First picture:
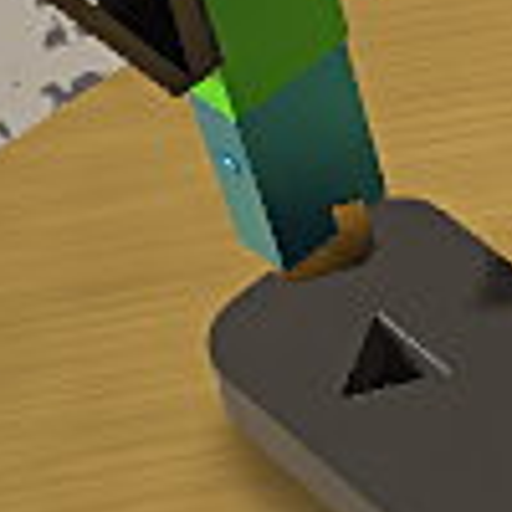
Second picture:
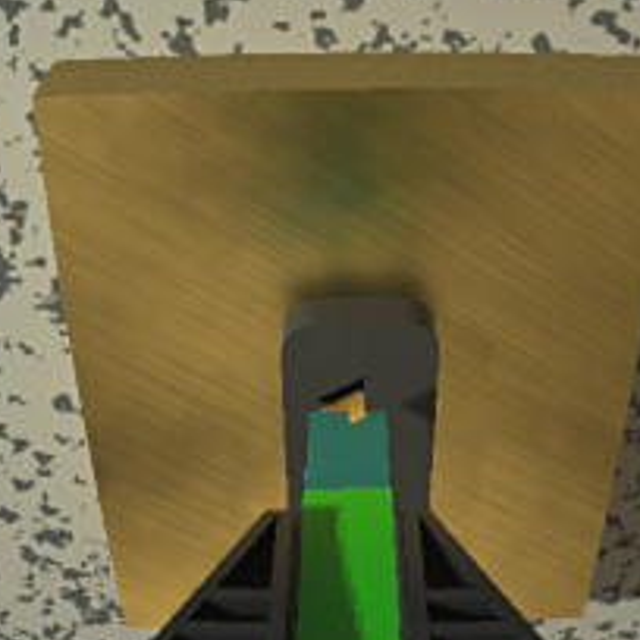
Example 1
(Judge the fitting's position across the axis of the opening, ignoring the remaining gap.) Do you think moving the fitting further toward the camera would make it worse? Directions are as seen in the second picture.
Yes
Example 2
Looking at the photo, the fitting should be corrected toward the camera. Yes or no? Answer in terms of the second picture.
No
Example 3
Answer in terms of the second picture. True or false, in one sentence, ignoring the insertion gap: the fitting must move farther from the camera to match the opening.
True, it must move farther from the camera.
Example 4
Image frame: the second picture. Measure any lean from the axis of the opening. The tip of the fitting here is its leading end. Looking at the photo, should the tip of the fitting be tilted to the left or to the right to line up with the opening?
To the left.
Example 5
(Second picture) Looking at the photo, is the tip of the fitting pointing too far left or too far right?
It's pointing too far right.
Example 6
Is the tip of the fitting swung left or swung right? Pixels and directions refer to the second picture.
It's swung right.
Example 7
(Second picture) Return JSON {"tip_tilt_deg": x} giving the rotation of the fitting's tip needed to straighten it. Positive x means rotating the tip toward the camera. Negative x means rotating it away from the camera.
{"tip_tilt_deg": 4}
